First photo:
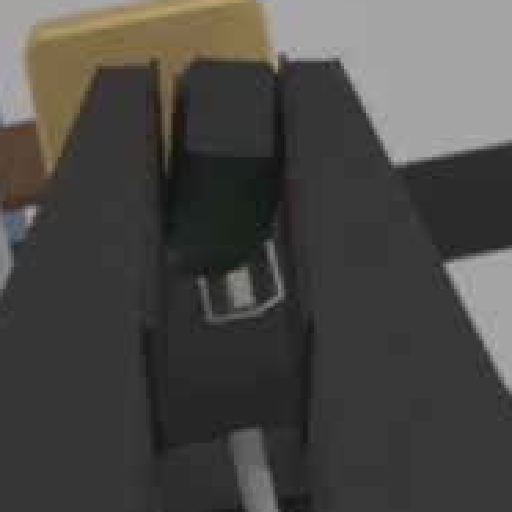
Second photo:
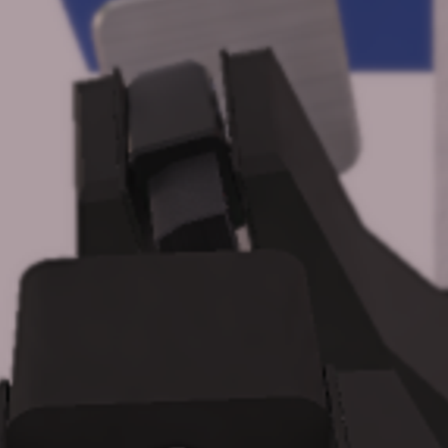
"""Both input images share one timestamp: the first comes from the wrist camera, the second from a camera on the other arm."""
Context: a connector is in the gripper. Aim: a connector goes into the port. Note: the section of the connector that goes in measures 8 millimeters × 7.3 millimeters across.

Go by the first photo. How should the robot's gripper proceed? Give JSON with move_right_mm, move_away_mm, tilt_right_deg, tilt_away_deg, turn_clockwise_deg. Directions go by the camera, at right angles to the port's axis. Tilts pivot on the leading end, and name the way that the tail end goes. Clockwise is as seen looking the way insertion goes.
{"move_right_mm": 3.2, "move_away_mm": 0.2, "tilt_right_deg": -3, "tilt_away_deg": 3, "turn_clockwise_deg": -13}
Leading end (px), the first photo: x=210, y=242
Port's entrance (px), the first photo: x=239, y=276
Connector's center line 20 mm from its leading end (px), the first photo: x=221, y=168
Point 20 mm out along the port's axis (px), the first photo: x=242, y=202
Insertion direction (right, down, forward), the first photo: [0.00, 0.50, 0.87]
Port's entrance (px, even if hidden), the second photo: x=168, y=324
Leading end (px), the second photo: x=199, y=254
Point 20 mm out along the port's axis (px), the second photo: x=163, y=202
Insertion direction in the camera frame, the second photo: [0.04, 0.65, -0.76]
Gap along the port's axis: 10.0 mm
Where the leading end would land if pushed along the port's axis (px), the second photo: x=204, y=318
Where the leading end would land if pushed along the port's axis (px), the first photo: x=210, y=277

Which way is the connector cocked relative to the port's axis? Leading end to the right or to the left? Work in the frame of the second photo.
Right

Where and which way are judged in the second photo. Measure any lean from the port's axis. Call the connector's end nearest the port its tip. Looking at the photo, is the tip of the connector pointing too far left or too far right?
It's pointing too far right.
